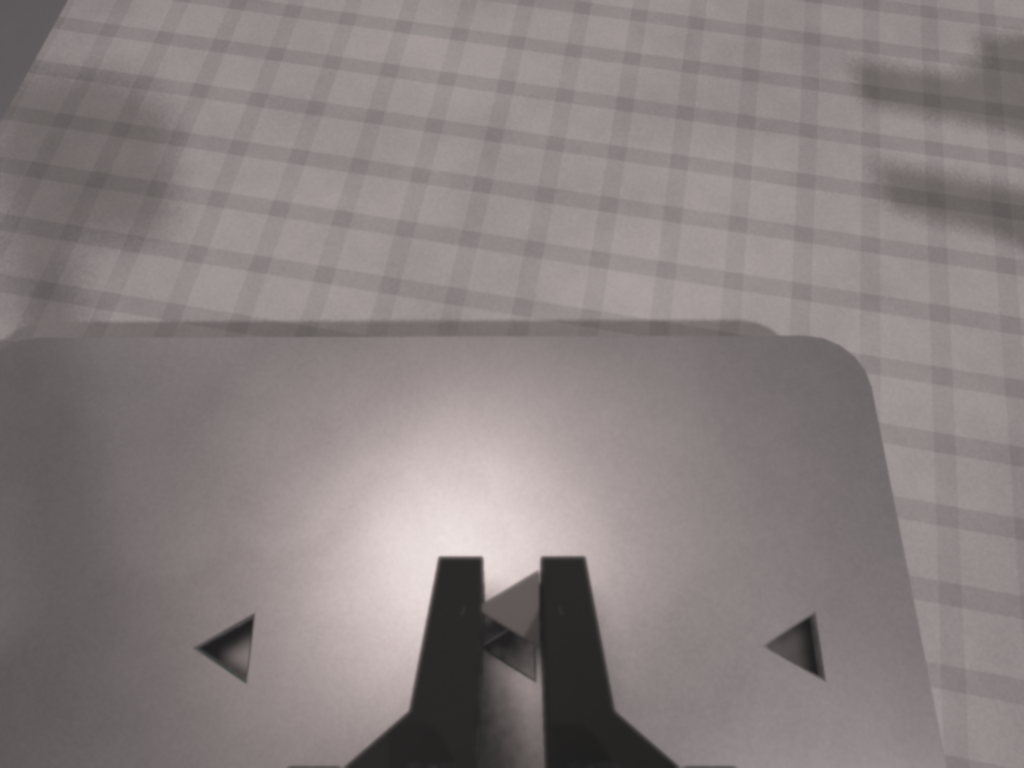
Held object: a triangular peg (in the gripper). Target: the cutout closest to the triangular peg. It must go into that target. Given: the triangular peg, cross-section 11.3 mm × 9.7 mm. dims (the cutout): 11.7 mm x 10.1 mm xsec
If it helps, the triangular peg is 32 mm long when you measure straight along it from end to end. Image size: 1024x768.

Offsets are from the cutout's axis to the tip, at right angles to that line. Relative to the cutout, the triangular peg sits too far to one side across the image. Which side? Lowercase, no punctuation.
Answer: right
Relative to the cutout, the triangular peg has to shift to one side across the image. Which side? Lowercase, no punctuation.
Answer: left
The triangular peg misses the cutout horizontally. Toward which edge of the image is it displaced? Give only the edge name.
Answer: right
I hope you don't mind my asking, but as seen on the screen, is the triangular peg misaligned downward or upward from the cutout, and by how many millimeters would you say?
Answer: Upward, 5.2 mm
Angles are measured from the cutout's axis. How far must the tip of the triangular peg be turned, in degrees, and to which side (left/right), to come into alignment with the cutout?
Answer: 2 degrees, left
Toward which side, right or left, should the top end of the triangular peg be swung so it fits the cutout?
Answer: right
